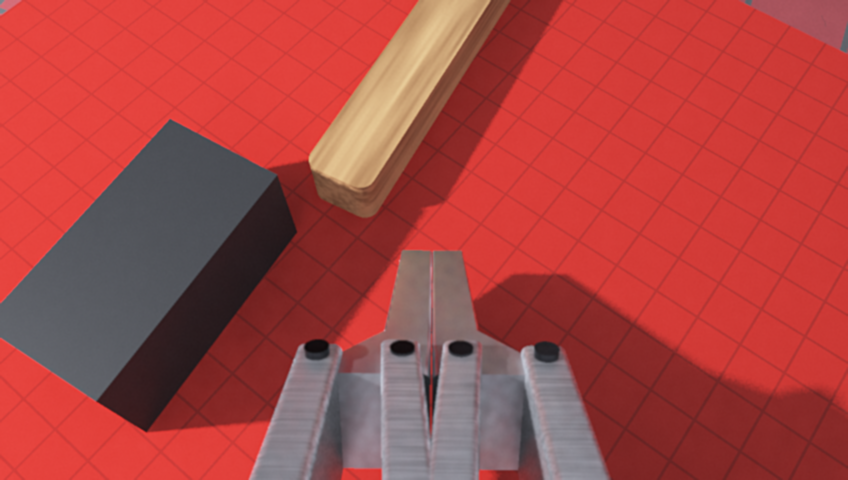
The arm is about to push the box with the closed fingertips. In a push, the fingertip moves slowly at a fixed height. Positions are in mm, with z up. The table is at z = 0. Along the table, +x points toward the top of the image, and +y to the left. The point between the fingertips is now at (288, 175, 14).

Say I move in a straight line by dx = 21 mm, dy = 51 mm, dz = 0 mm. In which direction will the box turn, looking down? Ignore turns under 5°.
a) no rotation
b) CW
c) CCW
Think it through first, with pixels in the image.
The push goes from (431, 290) to (230, 215).
In the image, it goes mostly left.
The center of mass is at (158, 272).
The push's line passes above the center of mass.
Pushing left, above the center of mass, turns it counterclockwise.
Answer: c
